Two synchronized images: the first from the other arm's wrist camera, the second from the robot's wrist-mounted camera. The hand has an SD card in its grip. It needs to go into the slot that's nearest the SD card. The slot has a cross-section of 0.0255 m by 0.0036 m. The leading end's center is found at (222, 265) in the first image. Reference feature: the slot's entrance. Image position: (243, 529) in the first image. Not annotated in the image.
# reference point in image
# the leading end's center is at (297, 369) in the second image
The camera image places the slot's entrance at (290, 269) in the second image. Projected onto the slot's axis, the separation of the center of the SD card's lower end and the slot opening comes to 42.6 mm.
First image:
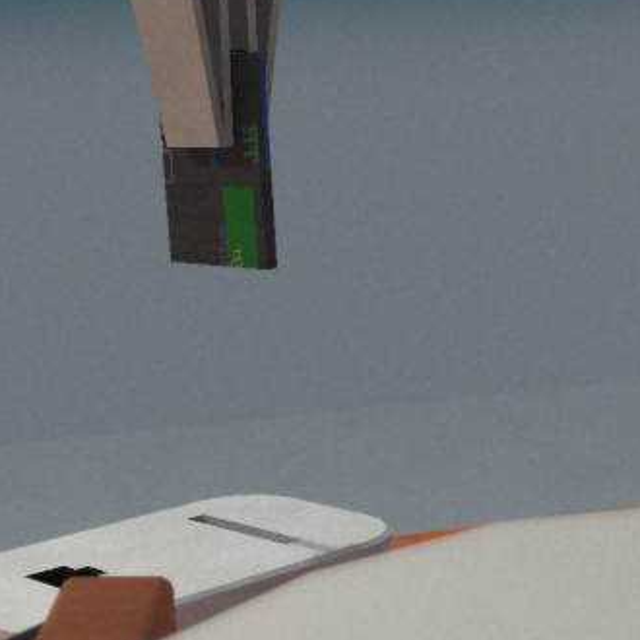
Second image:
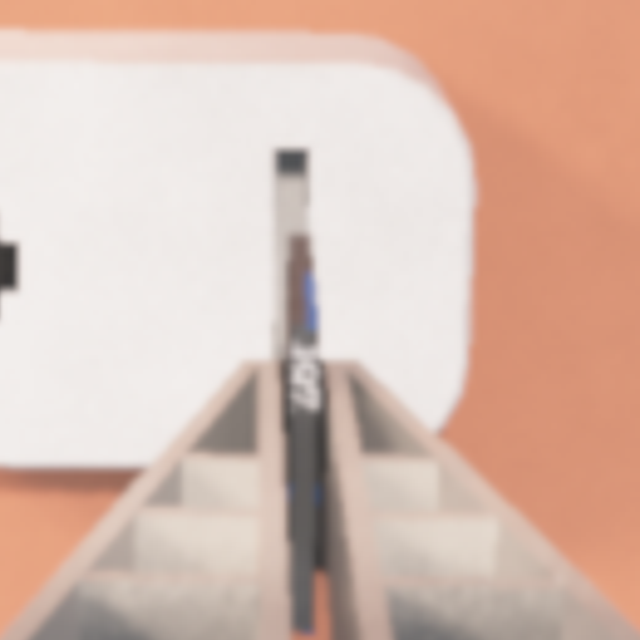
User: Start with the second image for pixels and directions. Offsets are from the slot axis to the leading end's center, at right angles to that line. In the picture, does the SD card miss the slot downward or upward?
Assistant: It misses upward in the picture.
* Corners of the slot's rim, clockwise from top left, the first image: (186, 518), (203, 514), (303, 539), (286, 544)
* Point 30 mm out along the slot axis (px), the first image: (231, 345)
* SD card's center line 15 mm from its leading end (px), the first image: (215, 167)
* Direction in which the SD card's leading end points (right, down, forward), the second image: [0.03, -0.25, 0.97]
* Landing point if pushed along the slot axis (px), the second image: (290, 262)
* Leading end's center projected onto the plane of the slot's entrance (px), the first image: (240, 528)
